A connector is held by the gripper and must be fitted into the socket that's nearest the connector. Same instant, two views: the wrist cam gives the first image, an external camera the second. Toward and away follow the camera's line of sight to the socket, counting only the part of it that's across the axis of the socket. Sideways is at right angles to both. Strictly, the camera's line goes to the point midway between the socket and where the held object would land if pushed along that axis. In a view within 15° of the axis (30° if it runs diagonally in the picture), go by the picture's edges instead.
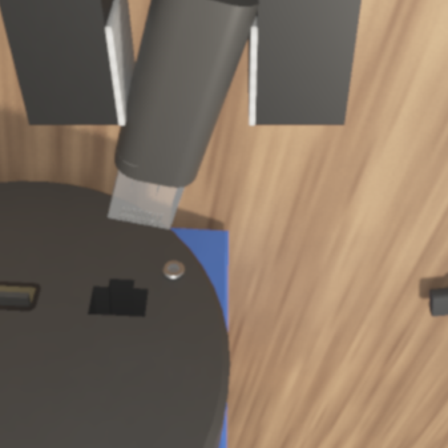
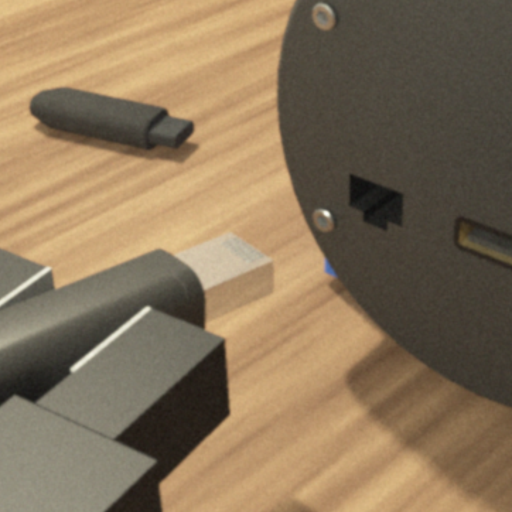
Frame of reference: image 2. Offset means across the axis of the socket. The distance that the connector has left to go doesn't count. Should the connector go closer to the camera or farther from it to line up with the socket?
Closer
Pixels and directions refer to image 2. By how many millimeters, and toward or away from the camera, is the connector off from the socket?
3 mm away from the camera.
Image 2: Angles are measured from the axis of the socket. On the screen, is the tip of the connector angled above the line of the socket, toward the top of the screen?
No
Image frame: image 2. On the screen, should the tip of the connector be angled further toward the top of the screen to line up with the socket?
Yes
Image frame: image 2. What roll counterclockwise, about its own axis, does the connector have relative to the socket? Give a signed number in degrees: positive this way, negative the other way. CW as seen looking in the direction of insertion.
0.0
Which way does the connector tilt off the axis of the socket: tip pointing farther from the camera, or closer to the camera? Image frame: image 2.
Closer
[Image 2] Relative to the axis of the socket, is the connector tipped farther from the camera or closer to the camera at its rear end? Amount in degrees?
Farther, 6.3 deg
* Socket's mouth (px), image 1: (118, 301)
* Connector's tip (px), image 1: (140, 210)
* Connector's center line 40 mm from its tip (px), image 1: (191, 42)
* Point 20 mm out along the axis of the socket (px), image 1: (115, 241)
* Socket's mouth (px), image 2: (375, 200)
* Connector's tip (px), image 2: (252, 261)
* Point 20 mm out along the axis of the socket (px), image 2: (310, 247)
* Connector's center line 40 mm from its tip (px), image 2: (45, 350)
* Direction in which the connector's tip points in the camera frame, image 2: [0.72, -0.34, 0.60]
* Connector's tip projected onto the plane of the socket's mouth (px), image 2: (353, 191)
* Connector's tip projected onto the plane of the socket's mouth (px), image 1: (141, 302)
